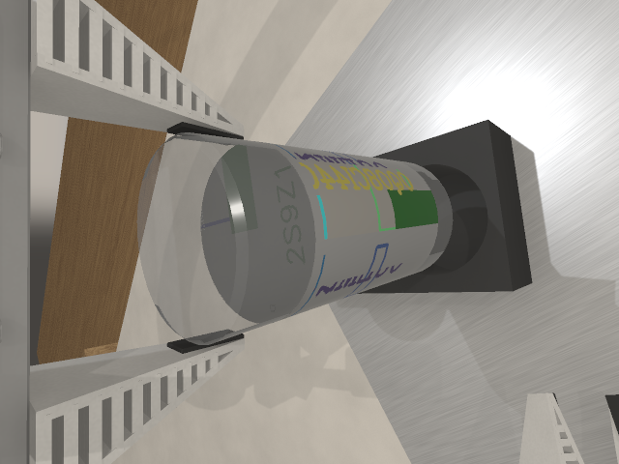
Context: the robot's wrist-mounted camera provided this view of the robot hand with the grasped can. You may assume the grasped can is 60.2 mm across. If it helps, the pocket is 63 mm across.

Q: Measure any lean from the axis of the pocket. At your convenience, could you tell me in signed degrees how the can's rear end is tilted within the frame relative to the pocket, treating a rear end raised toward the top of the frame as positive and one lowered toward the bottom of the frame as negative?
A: -4.7°
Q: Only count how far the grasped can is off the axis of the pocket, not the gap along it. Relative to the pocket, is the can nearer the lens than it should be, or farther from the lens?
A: Farther
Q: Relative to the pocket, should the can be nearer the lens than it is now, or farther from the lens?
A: Nearer
